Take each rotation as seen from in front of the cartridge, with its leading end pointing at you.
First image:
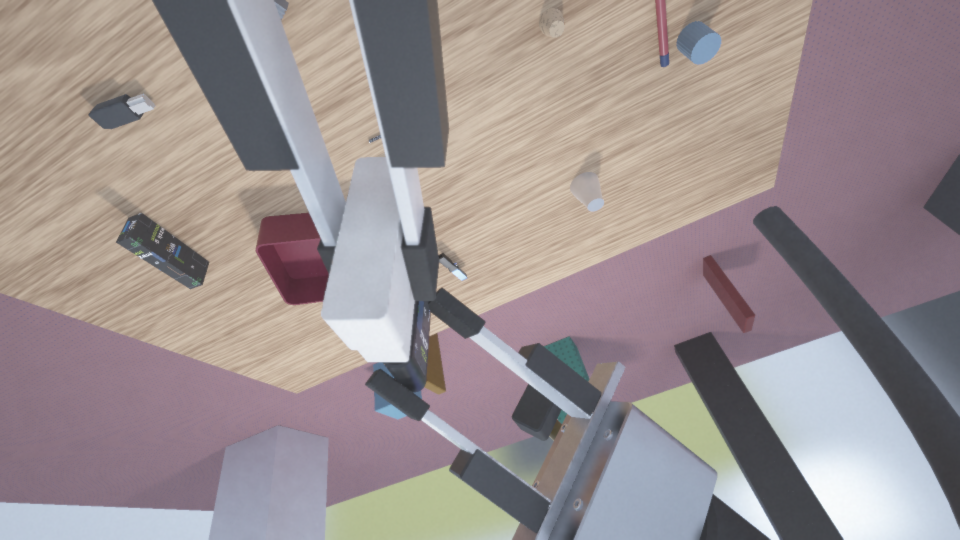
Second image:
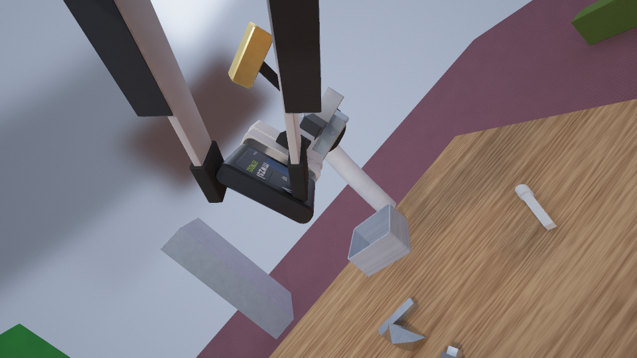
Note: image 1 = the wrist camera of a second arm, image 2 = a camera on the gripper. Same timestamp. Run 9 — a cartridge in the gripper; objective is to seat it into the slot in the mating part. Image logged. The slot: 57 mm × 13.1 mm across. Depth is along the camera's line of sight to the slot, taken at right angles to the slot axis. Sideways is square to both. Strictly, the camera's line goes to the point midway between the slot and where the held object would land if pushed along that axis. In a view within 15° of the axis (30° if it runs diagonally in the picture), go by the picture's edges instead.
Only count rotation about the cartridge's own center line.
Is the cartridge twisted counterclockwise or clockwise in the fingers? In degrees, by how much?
counterclockwise, 32°
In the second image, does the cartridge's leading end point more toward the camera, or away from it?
away
